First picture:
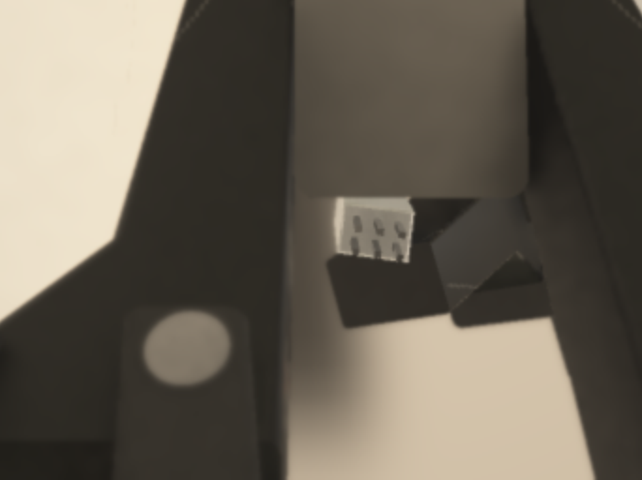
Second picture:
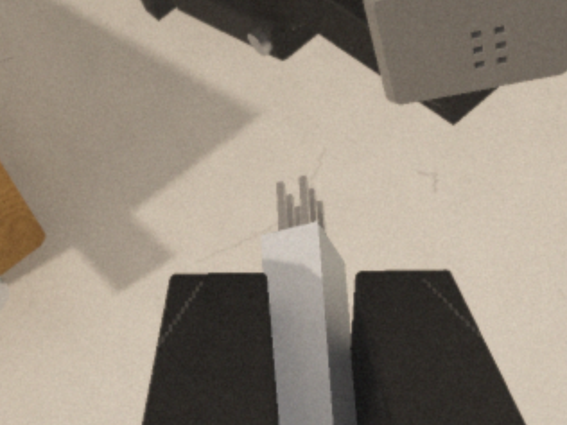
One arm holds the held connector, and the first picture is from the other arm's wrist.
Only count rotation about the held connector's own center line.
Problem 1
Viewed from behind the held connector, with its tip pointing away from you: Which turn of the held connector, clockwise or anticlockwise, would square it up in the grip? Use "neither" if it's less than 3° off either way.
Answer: clockwise
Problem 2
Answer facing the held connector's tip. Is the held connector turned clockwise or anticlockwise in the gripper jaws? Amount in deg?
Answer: 24° clockwise
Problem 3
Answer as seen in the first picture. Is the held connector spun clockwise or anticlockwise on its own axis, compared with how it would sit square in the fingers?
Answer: clockwise
